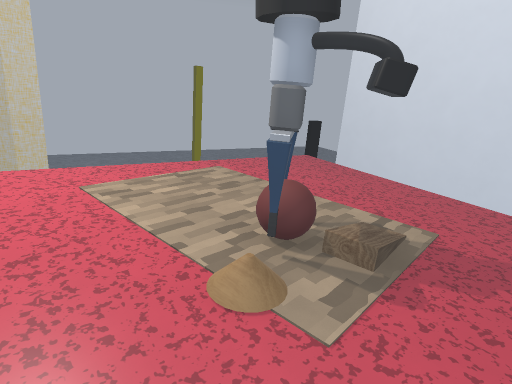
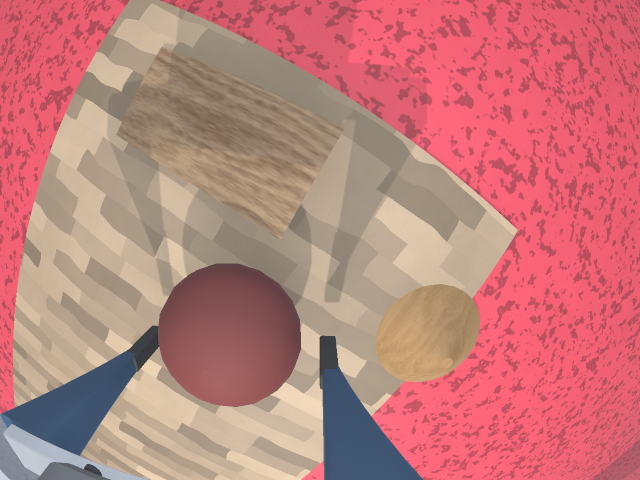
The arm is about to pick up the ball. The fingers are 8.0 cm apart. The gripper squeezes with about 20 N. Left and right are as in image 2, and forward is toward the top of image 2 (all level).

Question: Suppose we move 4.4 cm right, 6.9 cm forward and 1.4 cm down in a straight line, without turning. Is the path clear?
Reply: No.
